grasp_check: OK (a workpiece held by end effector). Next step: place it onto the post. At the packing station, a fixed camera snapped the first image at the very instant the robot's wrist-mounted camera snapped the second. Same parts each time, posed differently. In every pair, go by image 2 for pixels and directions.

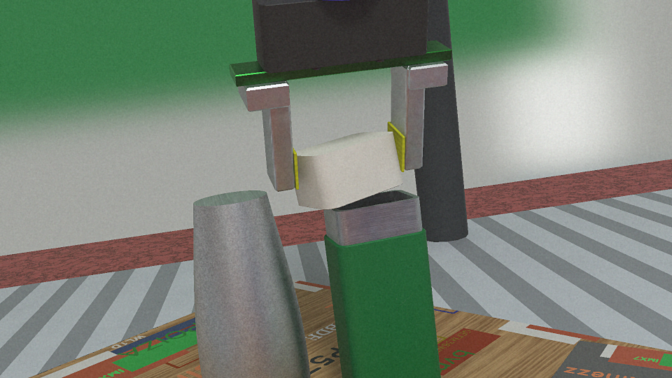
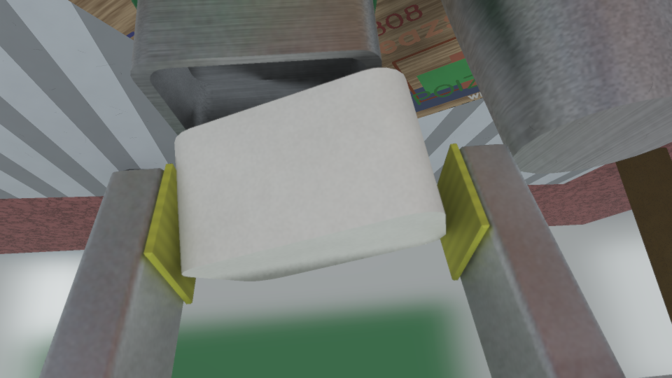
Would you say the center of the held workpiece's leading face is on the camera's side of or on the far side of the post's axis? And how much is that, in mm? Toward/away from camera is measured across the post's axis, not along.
far side, 10.3 mm
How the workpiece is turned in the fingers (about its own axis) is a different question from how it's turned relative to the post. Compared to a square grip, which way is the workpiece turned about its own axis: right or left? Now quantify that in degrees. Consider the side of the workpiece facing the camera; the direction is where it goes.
left, 17°
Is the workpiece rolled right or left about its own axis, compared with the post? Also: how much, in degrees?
left, 17°

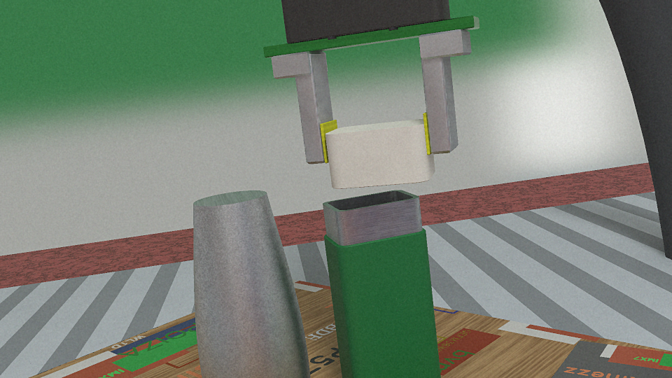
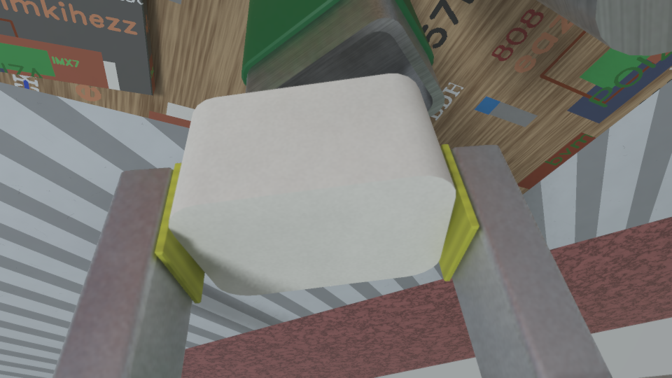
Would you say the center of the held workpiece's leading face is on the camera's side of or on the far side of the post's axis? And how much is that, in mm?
far side, 1.9 mm
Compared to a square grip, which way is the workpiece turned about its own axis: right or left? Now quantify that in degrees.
left, 5°
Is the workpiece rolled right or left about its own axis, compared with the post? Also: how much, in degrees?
right, 30°

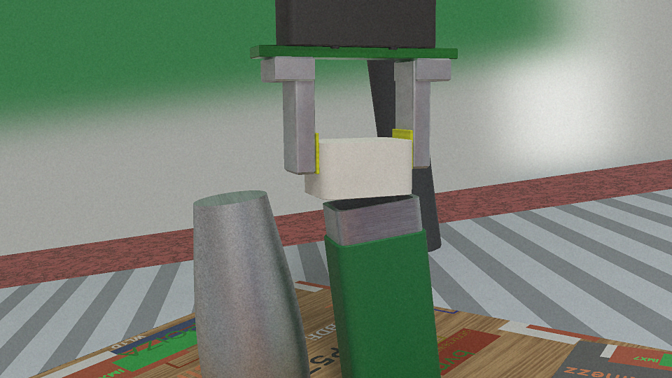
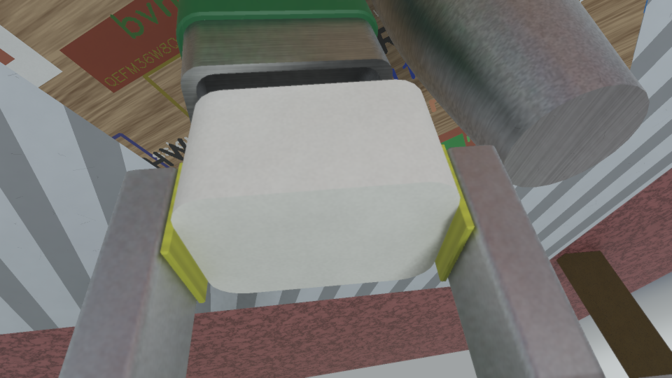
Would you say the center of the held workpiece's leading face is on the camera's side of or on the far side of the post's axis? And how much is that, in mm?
far side, 6.3 mm
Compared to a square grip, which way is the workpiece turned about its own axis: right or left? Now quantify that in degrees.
0°
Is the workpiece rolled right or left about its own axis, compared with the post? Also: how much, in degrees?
left, 6°

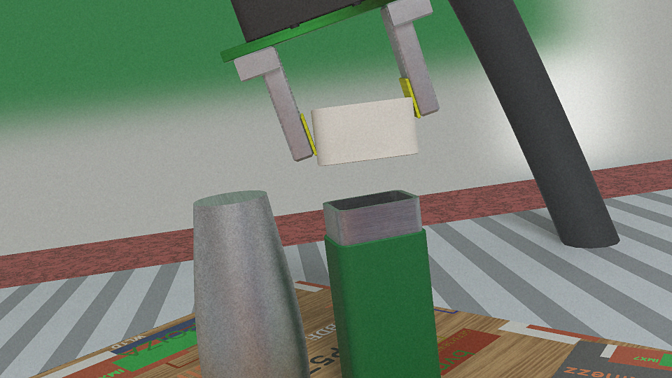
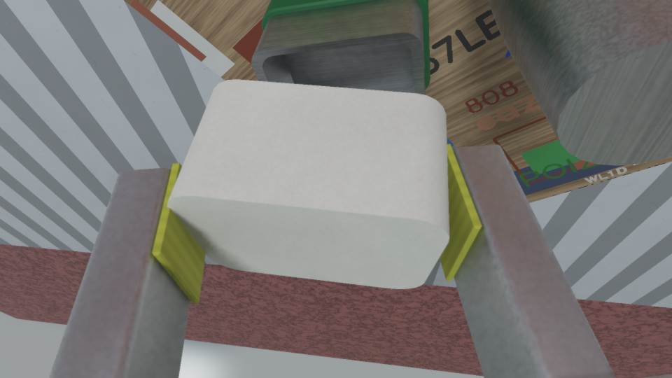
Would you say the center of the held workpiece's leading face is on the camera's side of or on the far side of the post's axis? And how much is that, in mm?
camera's side, 3.1 mm
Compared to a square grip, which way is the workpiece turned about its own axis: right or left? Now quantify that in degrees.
left, 1°
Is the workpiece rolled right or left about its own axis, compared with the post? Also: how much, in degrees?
right, 12°
